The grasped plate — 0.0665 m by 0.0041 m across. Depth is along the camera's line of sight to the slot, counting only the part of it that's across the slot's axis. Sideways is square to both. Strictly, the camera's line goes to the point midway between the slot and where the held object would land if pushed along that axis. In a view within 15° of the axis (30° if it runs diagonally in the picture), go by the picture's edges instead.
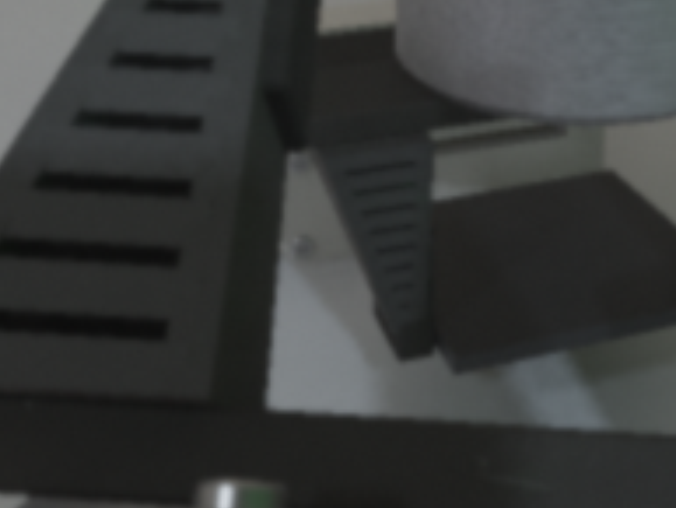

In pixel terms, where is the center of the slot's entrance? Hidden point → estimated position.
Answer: [450, 145]

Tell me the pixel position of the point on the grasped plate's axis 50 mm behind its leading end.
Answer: [582, 301]

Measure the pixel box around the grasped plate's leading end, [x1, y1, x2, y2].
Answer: [359, 168, 611, 228]

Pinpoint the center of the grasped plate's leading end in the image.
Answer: [489, 197]

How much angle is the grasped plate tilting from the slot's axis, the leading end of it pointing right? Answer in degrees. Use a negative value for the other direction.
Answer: -1

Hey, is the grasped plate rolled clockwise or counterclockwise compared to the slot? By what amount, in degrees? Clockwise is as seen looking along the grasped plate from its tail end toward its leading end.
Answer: 0°

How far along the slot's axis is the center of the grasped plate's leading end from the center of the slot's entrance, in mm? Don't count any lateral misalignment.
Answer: 27.1 mm

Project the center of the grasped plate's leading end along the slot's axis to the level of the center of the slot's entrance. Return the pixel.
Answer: [452, 152]

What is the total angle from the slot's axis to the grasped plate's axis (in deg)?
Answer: 1°
